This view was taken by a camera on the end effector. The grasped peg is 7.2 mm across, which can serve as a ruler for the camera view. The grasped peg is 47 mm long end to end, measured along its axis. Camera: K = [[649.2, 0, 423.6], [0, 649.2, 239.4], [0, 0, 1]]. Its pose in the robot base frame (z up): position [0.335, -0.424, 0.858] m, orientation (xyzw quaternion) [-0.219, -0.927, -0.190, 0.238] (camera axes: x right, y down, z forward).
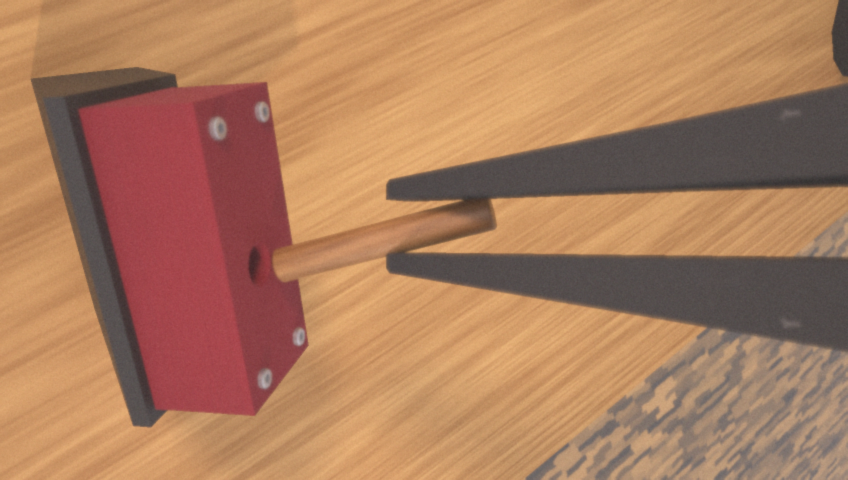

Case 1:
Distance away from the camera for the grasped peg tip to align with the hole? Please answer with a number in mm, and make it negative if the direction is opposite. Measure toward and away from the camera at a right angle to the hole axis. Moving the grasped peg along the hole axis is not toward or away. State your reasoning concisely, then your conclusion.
Leading end at (279, 265), hole at (259, 264)
Gap along the axis ≈ 2.8 mm
Pushed straight in, it lands at (267, 265)
Its miss has a component of 7.8 px away from the camera
Scale that way ≈ 2.23 px/mm
Offset = 7.8 / 2.23 = 3.5 mm
So: -3.5
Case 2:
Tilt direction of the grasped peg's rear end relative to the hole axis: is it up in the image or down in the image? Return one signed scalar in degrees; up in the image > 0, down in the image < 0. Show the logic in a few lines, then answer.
Leading end at (279, 265)
30 mm back along its center line: (412, 231)
If it were straight, that would be at (416, 266)
The difference has a component of 35.2 px up in the image
At about 4.95 px/mm, that's 35.2 / 4.95 = 7.1 mm
Its rear end leans asin(7.1 / 30) = 14° that way, so its leading end points down in the image
So: 14
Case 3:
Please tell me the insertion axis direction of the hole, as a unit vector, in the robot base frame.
[0.69, -0.20, -0.70]
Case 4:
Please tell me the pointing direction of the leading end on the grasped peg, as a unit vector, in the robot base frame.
[0.79, 0.00, -0.61]
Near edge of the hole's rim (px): (250, 264)
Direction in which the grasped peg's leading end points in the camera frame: [-0.95, 0.24, 0.22]
